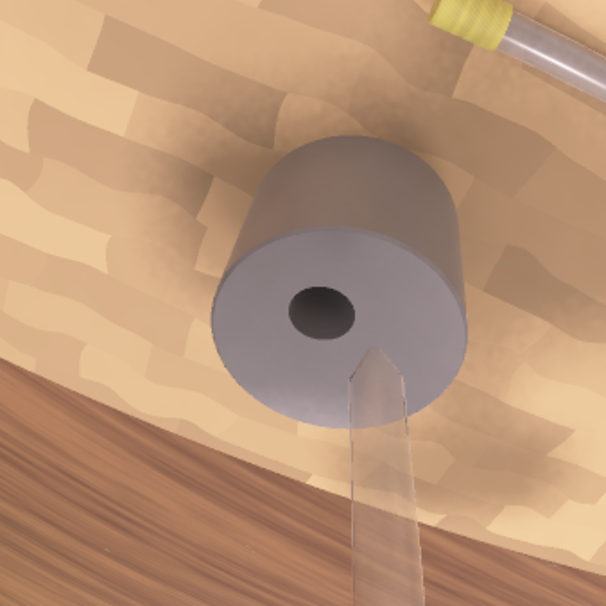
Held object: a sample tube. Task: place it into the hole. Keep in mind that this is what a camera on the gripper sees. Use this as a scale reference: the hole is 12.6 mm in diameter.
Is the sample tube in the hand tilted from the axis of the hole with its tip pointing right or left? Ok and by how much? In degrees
left, 6°
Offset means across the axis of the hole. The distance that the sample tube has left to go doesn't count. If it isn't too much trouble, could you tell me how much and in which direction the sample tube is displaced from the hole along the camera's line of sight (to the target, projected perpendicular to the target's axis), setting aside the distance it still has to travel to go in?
5.4 mm toward the camera
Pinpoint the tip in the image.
(374, 350)
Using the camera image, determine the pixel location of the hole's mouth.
(321, 314)
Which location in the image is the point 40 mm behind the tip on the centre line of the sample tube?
(386, 556)
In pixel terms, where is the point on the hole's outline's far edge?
(318, 339)
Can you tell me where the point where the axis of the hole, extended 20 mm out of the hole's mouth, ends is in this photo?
(308, 386)
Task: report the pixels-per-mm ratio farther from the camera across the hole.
4.2
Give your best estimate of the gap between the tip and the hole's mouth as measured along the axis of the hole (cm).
1.50 cm
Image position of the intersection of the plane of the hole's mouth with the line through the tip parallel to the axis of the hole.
(378, 298)
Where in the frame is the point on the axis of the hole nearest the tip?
(311, 366)
